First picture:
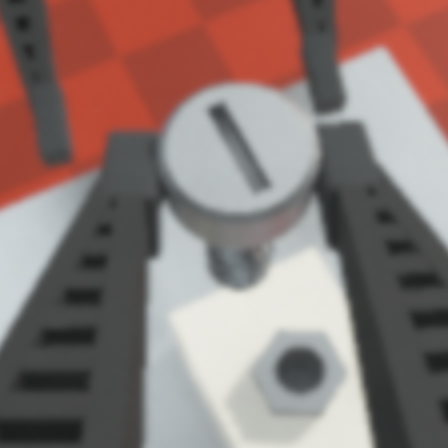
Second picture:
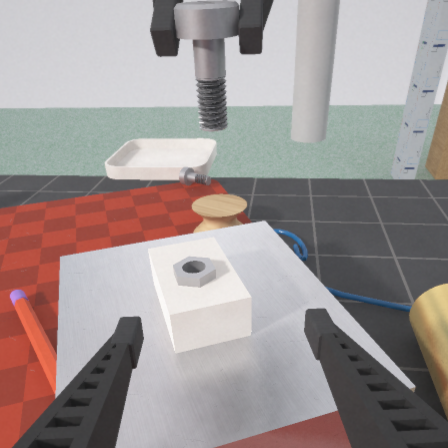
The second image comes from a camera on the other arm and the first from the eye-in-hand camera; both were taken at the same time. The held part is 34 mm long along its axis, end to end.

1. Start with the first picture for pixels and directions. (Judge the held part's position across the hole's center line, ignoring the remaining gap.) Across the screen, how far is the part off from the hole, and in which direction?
12.1 mm to the left

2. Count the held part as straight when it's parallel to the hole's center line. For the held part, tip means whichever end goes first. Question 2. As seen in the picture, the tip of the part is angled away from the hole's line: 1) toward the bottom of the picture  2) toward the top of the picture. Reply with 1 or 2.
1

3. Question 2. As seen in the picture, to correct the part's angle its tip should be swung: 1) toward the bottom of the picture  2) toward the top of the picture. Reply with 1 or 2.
2

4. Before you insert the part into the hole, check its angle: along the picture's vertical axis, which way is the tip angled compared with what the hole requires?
Down

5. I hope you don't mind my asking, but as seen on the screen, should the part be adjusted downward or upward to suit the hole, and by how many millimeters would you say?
Downward, 1.3 mm

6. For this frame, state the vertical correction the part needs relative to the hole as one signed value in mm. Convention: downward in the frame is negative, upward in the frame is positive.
-1.3 mm
